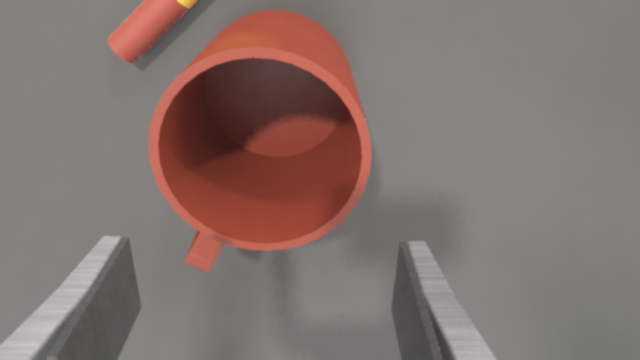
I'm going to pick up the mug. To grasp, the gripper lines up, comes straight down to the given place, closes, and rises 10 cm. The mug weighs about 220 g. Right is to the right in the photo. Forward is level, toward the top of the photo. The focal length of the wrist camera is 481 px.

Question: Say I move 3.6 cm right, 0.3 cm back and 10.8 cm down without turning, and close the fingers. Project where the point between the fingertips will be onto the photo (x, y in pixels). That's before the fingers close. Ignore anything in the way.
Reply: [366, 129]

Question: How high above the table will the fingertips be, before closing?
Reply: 4.5 cm

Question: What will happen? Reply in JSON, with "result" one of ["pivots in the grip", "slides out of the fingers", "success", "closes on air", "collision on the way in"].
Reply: {"result": "success"}
